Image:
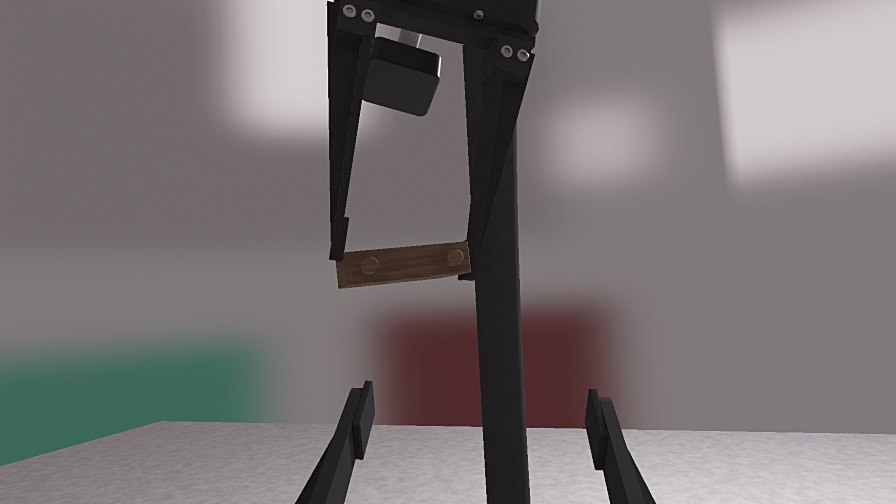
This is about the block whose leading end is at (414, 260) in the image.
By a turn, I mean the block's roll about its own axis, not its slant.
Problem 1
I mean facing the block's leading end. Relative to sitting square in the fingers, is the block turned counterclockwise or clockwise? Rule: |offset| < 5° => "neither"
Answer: Counterclockwise
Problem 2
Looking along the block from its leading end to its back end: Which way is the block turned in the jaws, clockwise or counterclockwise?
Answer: Counterclockwise
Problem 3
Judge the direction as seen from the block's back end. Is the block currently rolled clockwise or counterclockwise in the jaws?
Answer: Clockwise
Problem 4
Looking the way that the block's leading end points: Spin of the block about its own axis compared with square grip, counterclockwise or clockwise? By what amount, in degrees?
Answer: Clockwise, 14°
